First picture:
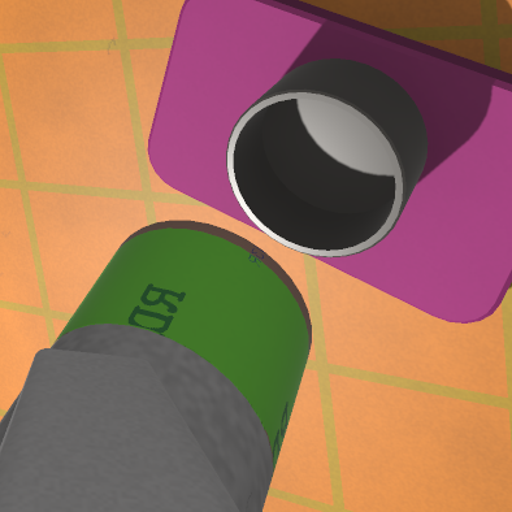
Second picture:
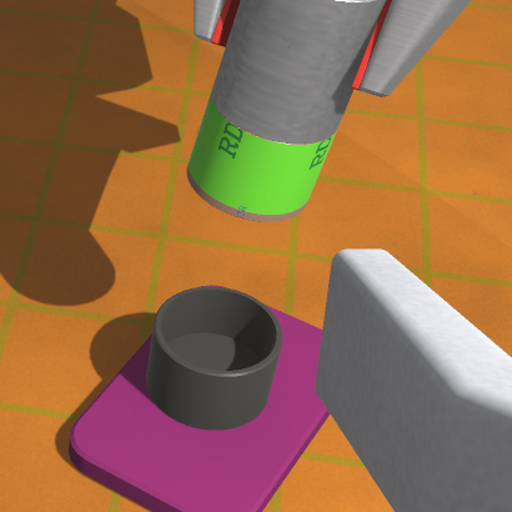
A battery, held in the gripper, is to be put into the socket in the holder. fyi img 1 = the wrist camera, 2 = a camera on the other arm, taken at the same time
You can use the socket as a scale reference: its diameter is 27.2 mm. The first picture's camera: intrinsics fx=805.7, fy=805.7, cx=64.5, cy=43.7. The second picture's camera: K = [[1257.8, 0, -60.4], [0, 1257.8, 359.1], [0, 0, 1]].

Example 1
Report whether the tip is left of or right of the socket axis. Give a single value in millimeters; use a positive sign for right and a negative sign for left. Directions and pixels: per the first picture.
-0.1
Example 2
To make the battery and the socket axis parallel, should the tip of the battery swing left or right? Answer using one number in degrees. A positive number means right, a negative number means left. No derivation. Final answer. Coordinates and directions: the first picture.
+6
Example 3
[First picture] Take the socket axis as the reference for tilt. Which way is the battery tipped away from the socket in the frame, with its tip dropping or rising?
rising
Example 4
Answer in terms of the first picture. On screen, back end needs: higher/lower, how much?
Higher, 7°
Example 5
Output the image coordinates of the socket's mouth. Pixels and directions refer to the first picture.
[309, 175]
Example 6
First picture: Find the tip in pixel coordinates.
[206, 307]
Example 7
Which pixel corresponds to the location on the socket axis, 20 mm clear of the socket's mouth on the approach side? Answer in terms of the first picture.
[269, 227]
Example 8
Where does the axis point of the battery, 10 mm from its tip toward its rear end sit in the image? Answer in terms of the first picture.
[179, 363]
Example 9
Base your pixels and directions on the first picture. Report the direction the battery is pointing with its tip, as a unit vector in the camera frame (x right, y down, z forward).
[0.45, -0.38, 0.81]
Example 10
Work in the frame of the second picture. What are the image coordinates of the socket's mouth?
[218, 328]
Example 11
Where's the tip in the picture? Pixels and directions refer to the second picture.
[246, 184]
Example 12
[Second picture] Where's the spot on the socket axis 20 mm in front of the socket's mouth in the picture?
[230, 265]
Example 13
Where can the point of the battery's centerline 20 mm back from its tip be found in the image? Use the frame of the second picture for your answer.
[276, 104]
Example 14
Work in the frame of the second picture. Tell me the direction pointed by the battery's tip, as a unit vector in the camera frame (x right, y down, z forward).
[-0.13, 0.71, 0.69]
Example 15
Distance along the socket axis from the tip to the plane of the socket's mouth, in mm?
43.1 mm
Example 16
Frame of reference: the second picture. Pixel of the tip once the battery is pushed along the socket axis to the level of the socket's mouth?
[217, 329]
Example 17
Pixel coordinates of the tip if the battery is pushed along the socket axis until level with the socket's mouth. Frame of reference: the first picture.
[309, 175]
